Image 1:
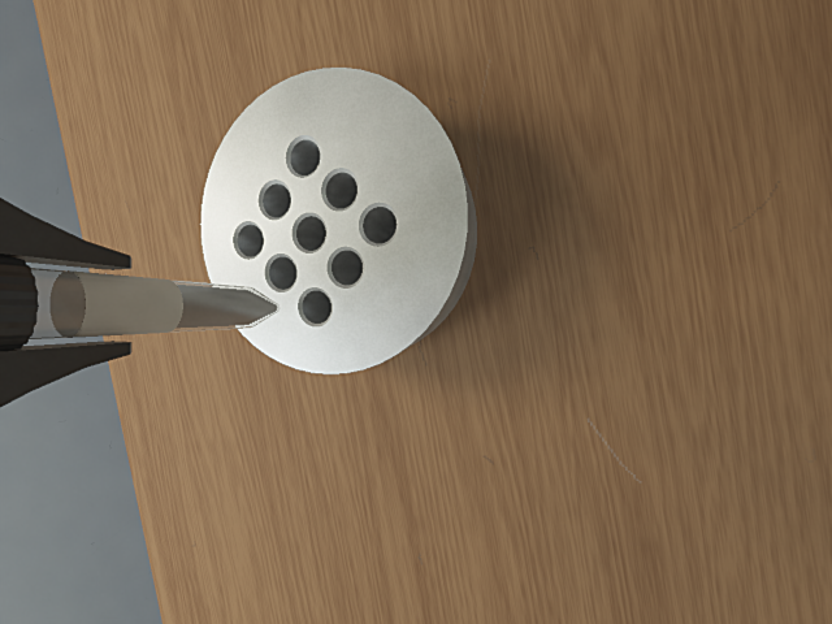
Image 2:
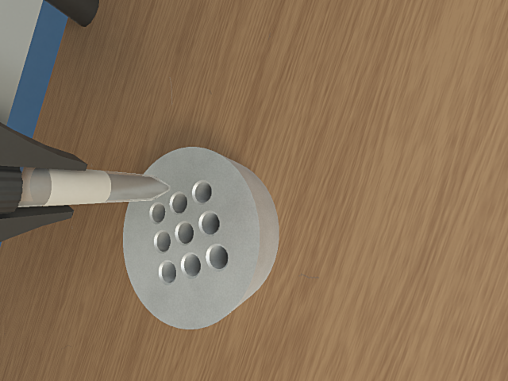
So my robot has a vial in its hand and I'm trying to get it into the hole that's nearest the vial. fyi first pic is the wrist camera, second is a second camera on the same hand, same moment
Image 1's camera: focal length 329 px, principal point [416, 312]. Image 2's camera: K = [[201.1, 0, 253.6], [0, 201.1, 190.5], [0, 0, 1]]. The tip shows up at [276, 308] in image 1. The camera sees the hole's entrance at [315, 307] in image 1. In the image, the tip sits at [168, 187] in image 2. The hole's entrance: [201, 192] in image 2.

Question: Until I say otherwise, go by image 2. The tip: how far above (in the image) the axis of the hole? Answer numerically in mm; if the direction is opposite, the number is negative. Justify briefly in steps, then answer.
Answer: Tip at [168, 187], hole at [201, 192]
Gap along the axis ≈ 21.1 mm
Pushed straight in, it lands at [199, 192]
Its miss has a component of 1.1 px toward the bottom of the picture
Scale that way ≈ 1.83 px/mm
Offset = 1.1 / 1.83 = 0.6 mm
Answer: -0.6
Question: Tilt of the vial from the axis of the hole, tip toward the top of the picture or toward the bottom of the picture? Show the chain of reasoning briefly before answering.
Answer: Tip at [168, 187]
30 mm back along its center line: [95, 186]
If it were straight, that would be at [93, 176]
The difference has a component of 10.1 px toward the bottom of the picture
At about 3.14 px/mm, that's 10.1 / 3.14 = 3.2 mm
Its tail end leans asin(3.2 / 30) = 6° that way, so its tip points toward the top of the picture
Answer: Up
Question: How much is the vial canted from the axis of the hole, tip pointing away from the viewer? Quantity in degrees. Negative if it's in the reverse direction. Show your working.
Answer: Tip at [168, 187]
30 mm back along its center line: [95, 186]
If it were straight, that would be at [93, 176]
The difference has a component of 3.7 px toward the viewer
At about 1.74 px/mm, that's 3.7 / 1.74 = 2.1 mm
Its tail end leans asin(2.1 / 30) = 4° that way, so its tip points away from the viewer
Answer: 4
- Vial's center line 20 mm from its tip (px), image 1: [207, 306]
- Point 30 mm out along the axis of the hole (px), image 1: [247, 314]
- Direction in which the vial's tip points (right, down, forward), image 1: [0.37, 0.00, 0.93]
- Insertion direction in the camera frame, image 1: [0.27, -0.08, 0.96]
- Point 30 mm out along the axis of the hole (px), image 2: [154, 184]
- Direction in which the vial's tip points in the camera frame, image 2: [0.37, 0.00, 0.93]
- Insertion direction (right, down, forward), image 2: [0.42, 0.11, 0.90]
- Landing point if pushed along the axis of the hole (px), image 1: [318, 304]
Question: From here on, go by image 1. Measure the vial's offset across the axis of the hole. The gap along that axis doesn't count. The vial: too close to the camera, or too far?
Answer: Too close
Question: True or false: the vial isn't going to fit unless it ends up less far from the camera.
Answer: False
